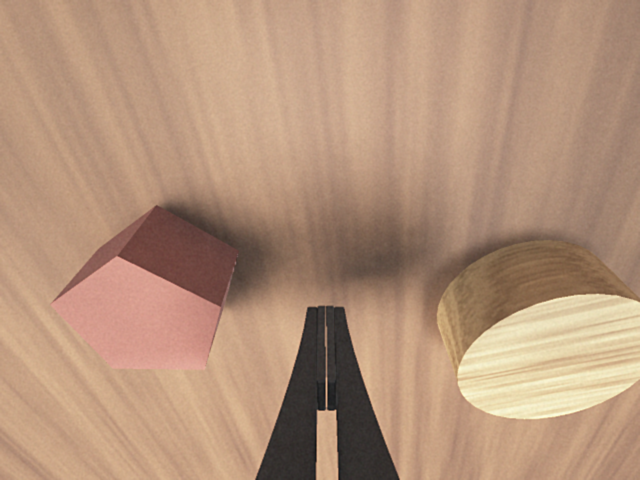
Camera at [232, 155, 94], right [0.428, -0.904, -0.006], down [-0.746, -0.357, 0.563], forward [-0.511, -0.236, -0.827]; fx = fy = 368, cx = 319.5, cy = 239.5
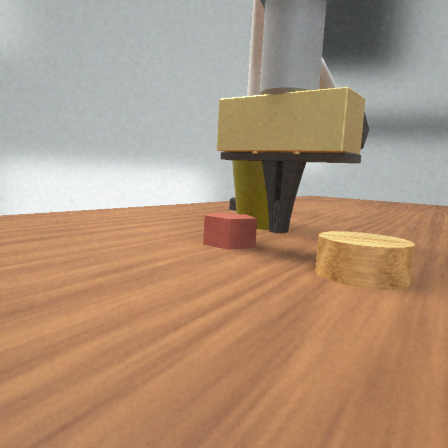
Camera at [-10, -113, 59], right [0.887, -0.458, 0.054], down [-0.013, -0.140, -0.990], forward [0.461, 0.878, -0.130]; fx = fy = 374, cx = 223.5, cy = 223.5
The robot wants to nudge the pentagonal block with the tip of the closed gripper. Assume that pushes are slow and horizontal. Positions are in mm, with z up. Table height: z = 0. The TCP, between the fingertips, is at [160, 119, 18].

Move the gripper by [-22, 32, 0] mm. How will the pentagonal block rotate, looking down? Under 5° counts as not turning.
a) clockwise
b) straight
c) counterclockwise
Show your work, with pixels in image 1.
The push goes from [325, 319] to [199, 334].
In image 1, it goes mostly left.
The center of mass is at [159, 293]. Projected to the push's height, it's at [152, 306].
The push's line passes below the center of mass.
Pushing left, below the center of mass, turns it clockwise.
Answer: a

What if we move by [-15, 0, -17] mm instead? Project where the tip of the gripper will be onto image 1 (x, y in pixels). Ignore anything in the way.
[306, 311]

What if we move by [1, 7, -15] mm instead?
[308, 275]

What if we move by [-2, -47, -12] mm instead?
[442, 339]

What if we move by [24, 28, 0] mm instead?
[265, 221]

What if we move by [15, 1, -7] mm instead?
[344, 268]
